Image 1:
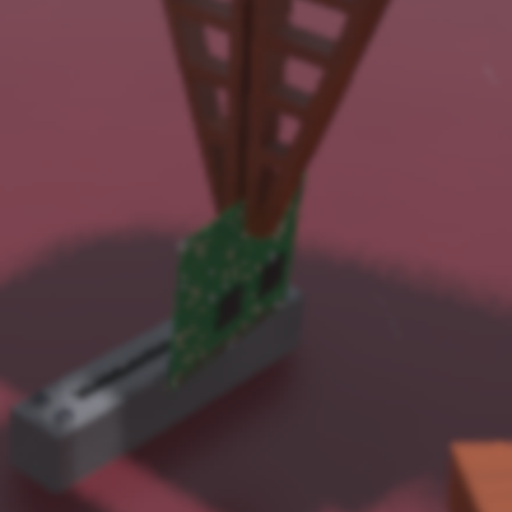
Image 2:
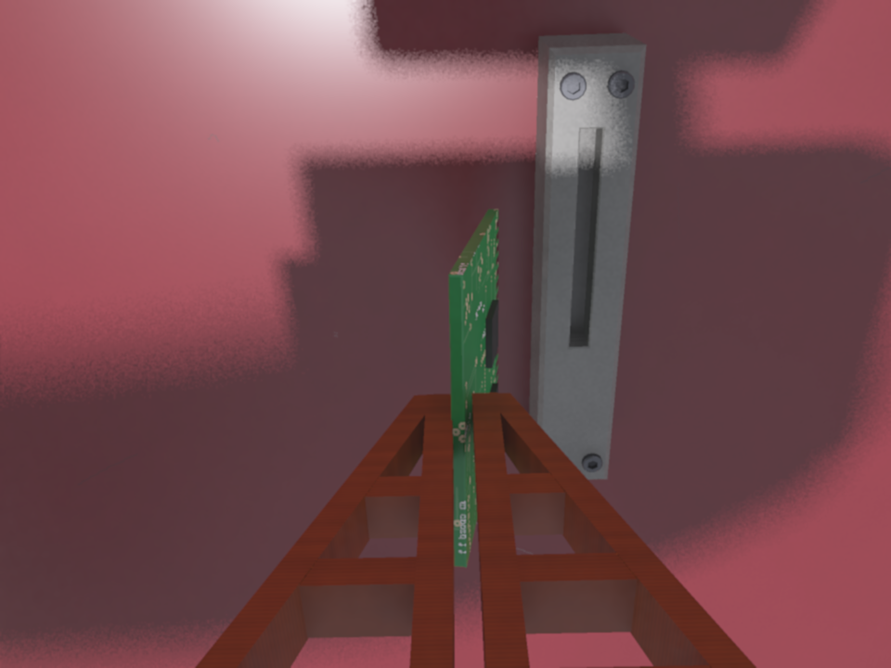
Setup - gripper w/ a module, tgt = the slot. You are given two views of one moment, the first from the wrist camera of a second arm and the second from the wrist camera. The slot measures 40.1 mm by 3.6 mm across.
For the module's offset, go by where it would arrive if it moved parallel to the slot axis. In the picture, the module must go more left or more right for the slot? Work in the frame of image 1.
More left

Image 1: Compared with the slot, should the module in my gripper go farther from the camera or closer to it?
It should go farther from the camera.

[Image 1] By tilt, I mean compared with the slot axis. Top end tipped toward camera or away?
toward

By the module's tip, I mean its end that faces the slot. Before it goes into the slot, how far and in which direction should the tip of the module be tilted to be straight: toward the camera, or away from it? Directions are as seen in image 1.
12.6° toward the camera

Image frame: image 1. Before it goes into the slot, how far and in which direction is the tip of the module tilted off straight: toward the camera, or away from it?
12.6° away from the camera
